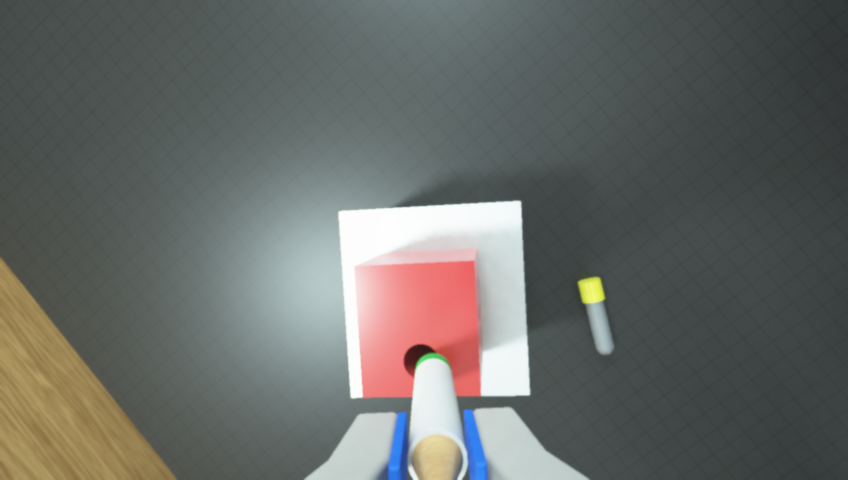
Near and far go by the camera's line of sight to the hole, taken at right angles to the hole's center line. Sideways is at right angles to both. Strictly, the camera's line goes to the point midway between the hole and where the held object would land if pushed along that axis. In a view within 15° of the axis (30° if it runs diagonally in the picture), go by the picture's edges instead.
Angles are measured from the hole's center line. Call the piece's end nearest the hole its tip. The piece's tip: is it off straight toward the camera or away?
Away, by 6°.
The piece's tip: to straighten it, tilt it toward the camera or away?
Toward, by 6°.
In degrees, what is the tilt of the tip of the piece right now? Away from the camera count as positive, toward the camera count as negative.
+6°
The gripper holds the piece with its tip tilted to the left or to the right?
The tip is tilted to the left.
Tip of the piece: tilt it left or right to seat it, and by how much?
Right by 5°
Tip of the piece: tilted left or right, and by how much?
Left by 5°
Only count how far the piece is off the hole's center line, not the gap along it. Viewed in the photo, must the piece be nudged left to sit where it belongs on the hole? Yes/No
Yes
